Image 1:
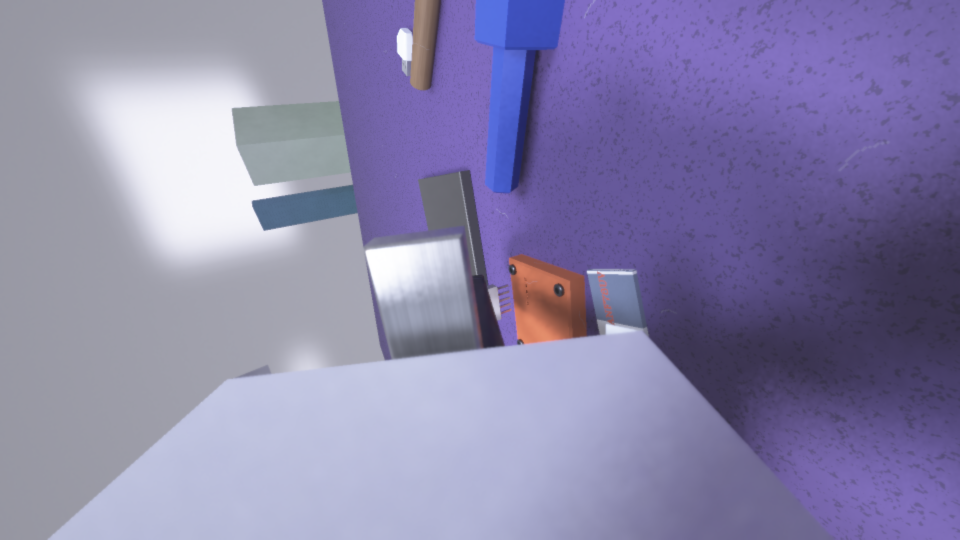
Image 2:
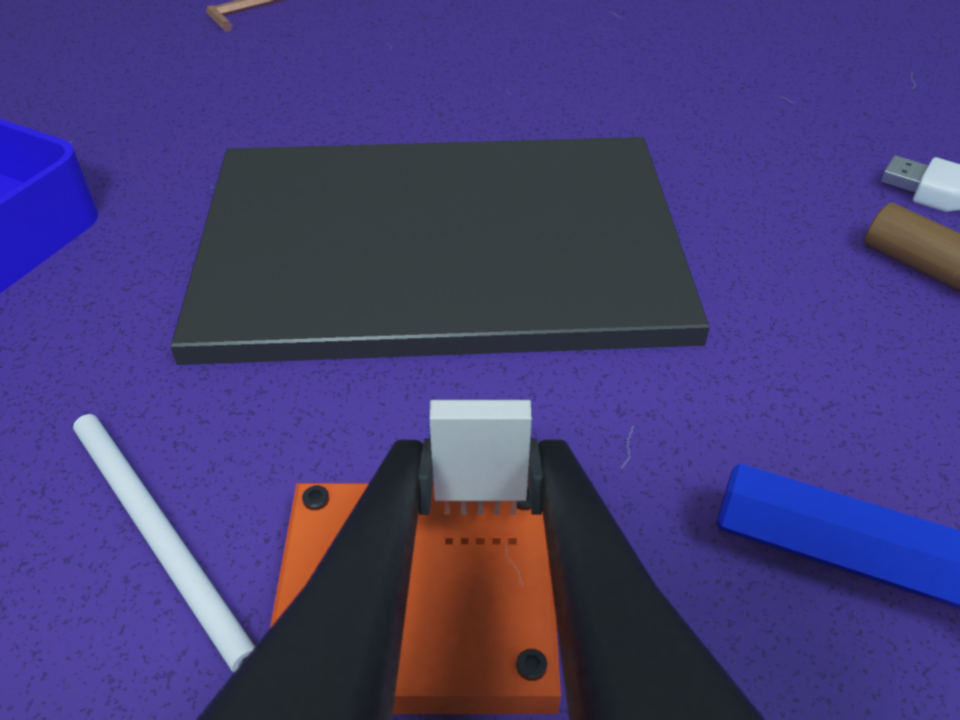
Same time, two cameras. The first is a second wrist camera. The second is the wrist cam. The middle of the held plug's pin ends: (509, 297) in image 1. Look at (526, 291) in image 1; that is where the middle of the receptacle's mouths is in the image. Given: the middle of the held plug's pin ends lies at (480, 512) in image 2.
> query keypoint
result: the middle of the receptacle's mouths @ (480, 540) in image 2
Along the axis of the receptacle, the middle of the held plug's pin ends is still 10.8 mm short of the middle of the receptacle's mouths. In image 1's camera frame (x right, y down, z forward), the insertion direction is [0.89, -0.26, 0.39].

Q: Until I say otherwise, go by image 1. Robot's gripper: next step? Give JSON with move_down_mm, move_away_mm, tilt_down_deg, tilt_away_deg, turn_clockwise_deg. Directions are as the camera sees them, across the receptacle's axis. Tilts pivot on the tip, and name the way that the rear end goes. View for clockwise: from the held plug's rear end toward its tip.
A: {"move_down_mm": 0.0, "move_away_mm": 0.0, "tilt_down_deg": 0, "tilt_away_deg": 0, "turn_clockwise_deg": 0}
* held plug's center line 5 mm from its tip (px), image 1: (501, 300)
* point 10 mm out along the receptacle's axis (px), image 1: (510, 296)
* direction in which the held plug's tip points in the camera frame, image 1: [0.88, -0.26, 0.39]
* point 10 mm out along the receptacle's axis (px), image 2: (480, 514)
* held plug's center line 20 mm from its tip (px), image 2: (480, 453)
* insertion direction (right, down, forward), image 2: [0.00, 0.70, 0.72]
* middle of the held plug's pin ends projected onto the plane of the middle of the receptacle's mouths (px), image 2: (480, 540)
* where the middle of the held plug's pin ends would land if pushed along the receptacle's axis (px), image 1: (526, 291)
